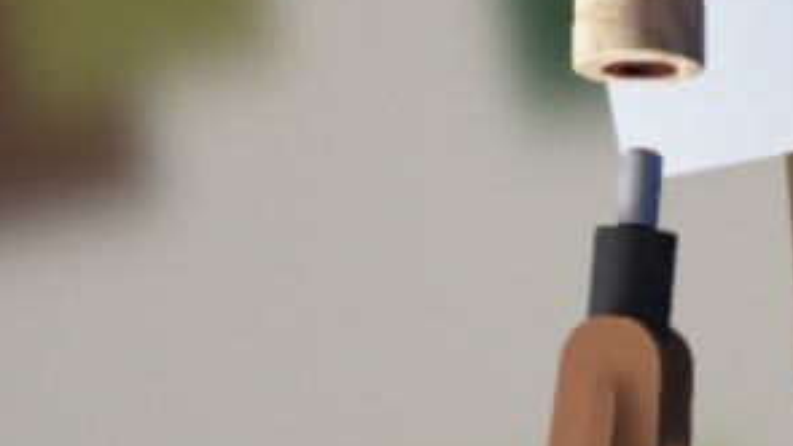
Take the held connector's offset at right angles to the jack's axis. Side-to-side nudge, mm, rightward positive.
-0.6 mm
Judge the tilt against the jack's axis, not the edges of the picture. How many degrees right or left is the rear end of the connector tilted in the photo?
4.6° left.
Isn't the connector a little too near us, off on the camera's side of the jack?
Yes
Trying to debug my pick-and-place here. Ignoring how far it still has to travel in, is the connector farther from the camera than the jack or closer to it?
Closer
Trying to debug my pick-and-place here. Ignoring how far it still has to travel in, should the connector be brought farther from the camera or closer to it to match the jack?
Farther
